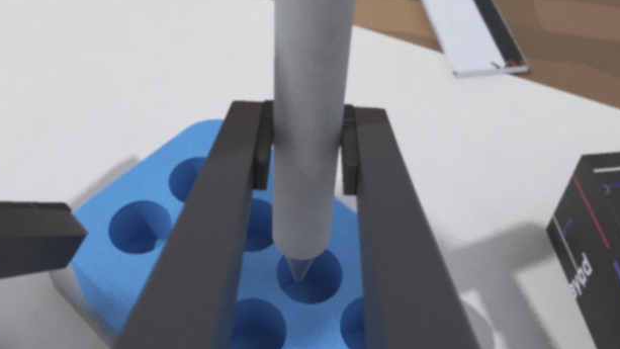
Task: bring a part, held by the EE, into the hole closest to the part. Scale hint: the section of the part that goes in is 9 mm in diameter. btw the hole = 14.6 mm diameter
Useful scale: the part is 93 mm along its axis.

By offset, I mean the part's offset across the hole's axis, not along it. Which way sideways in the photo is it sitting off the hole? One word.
left

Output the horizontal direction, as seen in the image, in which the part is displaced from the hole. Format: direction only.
left

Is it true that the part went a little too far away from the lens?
No
